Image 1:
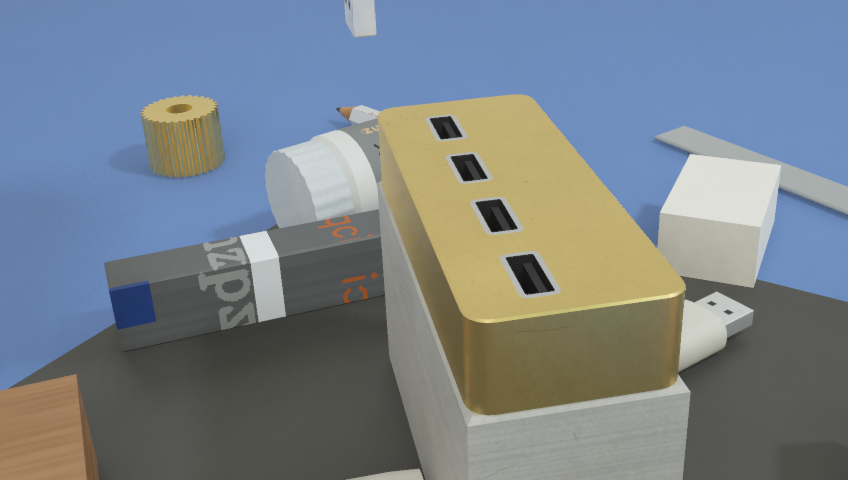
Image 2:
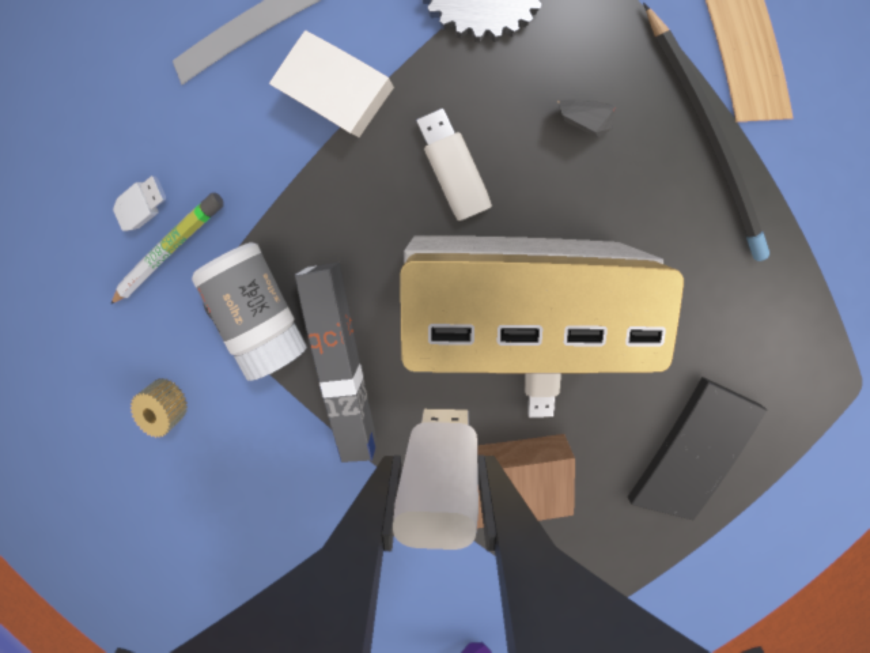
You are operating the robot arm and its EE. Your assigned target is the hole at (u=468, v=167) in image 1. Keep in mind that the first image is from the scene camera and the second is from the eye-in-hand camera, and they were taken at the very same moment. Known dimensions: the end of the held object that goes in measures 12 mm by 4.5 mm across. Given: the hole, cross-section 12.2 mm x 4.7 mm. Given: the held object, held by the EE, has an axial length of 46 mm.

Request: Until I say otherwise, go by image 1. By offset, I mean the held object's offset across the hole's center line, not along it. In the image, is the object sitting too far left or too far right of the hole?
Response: Left

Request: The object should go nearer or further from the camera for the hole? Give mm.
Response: Nearer, 19 mm.

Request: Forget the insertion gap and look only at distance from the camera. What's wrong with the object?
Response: Too far from the camera.

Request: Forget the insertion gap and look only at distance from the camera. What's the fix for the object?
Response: Move it toward the camera.

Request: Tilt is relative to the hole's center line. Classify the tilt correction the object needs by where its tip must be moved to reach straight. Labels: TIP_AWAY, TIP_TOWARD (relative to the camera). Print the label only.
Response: TIP_AWAY
